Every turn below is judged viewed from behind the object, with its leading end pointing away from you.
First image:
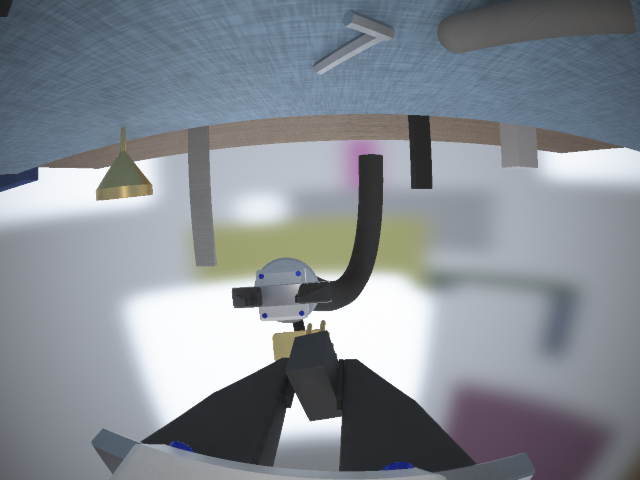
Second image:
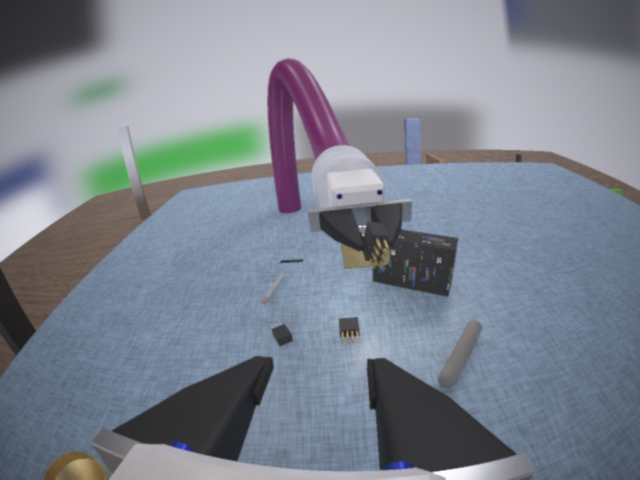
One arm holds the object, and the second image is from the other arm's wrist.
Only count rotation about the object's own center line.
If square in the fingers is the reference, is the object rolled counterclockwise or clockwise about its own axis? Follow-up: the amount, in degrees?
15 deg counterclockwise

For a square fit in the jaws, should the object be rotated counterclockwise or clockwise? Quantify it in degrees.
15 deg clockwise
